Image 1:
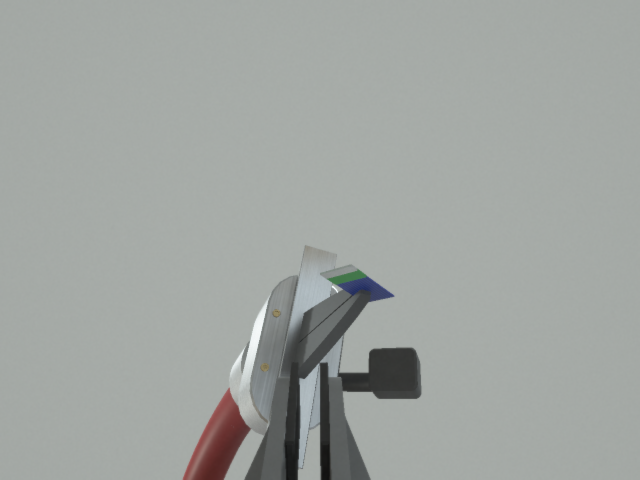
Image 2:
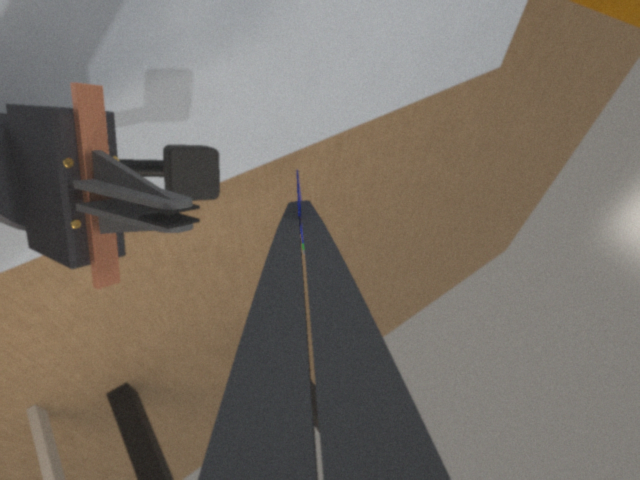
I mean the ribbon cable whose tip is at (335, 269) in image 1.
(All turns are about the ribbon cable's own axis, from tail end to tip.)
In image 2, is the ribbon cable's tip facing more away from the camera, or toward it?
Away
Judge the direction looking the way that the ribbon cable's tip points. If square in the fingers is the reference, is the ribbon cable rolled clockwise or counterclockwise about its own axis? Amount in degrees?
Clockwise, 3°
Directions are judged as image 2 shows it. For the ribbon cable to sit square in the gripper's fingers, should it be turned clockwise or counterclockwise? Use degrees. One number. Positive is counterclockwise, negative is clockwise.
3
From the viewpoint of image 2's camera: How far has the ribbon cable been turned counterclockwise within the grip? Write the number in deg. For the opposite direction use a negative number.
-3
